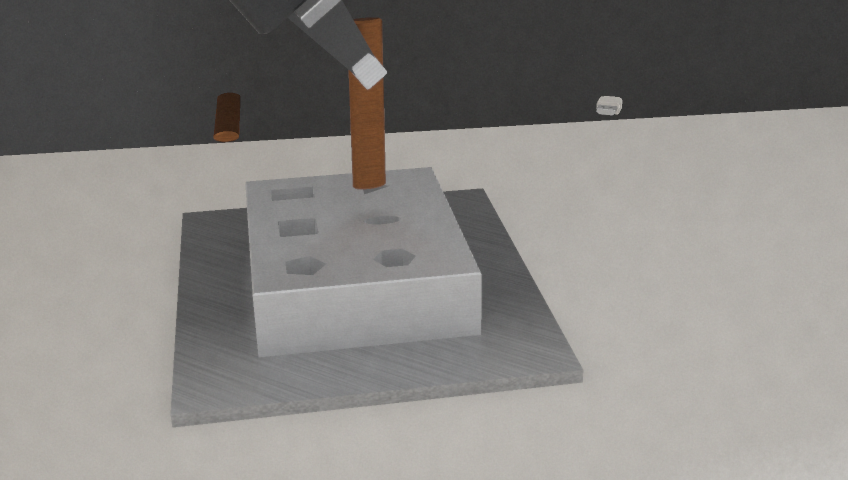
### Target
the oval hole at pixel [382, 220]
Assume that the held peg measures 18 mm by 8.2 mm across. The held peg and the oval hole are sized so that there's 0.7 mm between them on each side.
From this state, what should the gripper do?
Twist the held peg 9° clockwise, as seen from its top. Shift the held peg 6.1 mm to the right and 18.6 mm toward the viewer. Then slide it straight in.

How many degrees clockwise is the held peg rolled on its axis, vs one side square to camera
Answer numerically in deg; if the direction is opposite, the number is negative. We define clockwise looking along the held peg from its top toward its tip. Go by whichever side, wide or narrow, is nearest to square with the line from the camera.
-15

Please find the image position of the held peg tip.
[369, 186]

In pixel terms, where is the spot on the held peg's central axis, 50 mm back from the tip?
[366, 95]

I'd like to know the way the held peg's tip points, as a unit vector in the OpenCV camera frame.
[0.01, 0.91, 0.42]

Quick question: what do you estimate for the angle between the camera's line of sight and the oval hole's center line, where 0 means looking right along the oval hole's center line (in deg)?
65°
